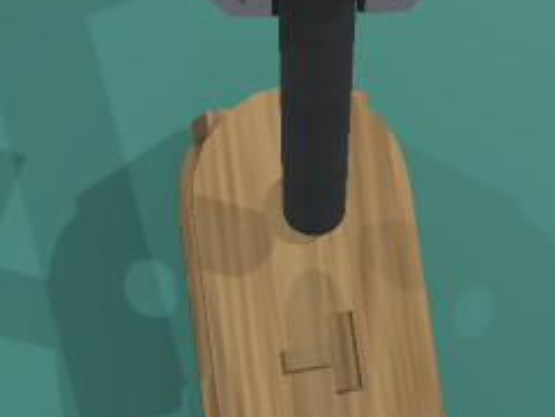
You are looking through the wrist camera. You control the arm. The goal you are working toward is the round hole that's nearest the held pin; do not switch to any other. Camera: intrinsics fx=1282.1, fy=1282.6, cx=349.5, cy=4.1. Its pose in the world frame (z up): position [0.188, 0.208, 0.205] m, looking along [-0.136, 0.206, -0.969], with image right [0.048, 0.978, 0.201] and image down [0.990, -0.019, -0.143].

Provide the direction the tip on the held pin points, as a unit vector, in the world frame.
[0.53, 0.12, -0.84]
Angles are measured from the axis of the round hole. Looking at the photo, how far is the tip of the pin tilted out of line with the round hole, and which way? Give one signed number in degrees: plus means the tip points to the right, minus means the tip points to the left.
8°
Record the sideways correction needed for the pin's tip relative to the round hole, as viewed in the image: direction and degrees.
Left, 8°
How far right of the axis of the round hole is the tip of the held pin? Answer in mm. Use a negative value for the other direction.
0.0
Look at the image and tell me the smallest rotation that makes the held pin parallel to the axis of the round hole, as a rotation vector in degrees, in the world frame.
[-7, 32, 0]
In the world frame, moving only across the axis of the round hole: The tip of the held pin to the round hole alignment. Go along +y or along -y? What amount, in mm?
0.0 mm
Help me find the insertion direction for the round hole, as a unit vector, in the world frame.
[0.00, 0.00, -1.00]
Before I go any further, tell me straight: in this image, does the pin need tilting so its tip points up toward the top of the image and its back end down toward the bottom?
Yes
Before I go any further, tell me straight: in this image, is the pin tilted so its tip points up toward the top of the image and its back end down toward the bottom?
No
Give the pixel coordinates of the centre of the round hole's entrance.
(299, 208)
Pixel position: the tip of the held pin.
(314, 208)
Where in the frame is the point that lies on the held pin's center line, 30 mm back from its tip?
(316, 56)
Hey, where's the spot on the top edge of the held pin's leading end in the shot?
(314, 181)
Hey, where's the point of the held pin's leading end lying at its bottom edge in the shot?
(314, 235)
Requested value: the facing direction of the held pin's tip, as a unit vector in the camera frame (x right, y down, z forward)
[-0.03, 0.65, 0.76]
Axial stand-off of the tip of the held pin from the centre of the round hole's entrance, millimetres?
Unclear when looking along the axis: roughly 1 to 19 mm. A look from the side would settle it.
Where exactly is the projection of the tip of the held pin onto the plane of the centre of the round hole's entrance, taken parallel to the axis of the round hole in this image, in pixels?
(299, 207)
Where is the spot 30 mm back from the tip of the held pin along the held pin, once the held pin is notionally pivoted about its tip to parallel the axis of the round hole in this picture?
(366, 211)
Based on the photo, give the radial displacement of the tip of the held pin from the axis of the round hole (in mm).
0.2 mm
